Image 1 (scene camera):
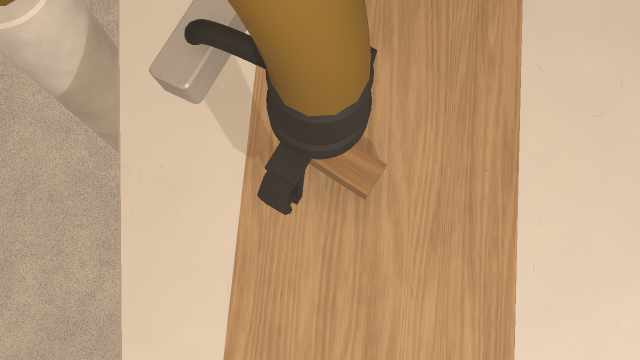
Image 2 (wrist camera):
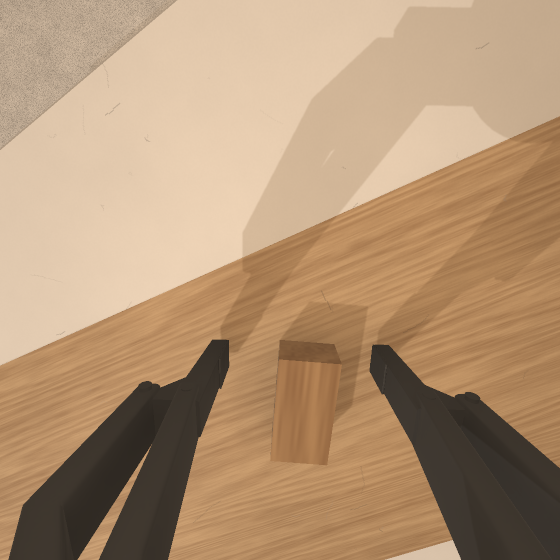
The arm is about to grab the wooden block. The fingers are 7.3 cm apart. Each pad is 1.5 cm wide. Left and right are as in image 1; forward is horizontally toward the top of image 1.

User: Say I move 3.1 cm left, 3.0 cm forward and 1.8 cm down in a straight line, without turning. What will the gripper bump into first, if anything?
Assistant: The table
